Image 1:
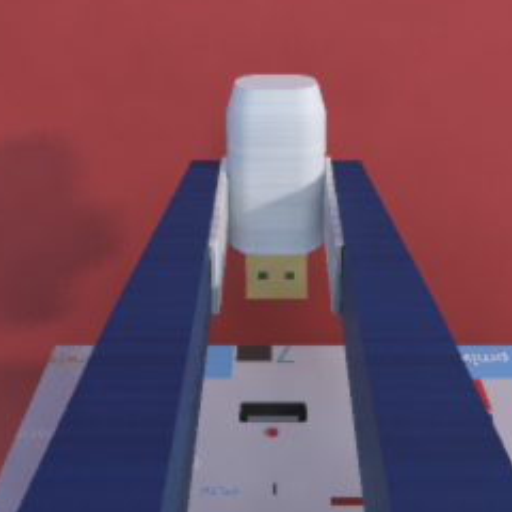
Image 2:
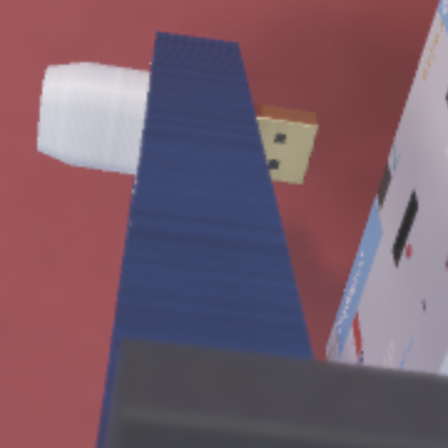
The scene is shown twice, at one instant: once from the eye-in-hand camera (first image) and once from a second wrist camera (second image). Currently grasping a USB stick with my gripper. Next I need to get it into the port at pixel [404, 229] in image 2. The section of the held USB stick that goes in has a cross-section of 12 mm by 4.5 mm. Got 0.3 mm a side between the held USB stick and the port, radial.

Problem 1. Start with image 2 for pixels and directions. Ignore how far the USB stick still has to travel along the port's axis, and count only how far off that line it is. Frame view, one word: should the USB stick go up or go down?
down
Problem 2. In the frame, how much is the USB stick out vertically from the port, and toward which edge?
10.4 mm, toward the top edge
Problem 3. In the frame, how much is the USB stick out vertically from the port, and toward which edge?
10.4 mm, toward the top edge
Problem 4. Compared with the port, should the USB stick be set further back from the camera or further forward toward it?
Further forward
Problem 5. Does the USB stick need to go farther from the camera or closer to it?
Closer to the camera, by 14.3 mm.
